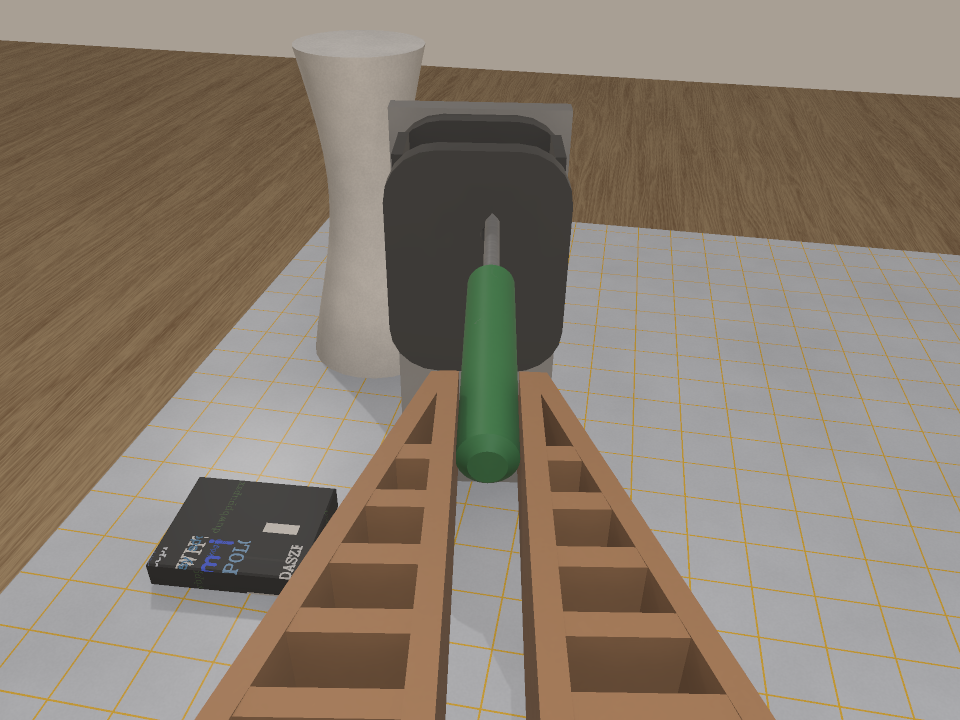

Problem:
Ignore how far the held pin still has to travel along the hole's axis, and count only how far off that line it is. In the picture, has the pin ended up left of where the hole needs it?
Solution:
No
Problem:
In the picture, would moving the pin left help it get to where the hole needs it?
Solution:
Yes
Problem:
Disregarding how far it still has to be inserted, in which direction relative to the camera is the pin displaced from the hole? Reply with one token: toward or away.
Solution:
toward
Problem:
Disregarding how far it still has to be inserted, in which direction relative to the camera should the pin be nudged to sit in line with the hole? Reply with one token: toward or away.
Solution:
away
